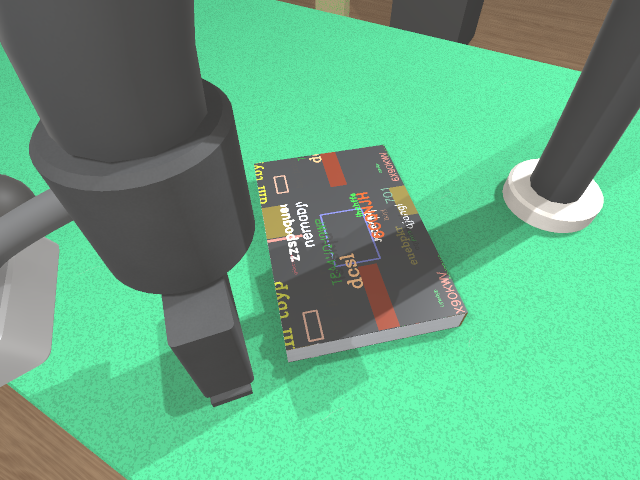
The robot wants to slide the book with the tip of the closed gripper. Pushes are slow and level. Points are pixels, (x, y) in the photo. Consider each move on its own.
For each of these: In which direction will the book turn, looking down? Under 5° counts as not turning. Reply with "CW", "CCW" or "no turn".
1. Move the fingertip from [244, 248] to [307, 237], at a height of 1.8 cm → no turn
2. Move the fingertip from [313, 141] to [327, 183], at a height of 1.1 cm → no turn
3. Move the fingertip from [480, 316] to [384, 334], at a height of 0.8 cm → CW
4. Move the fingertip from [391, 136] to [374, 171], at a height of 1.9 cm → no turn
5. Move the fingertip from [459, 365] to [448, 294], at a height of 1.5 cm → CCW
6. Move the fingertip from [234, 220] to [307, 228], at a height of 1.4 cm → no turn
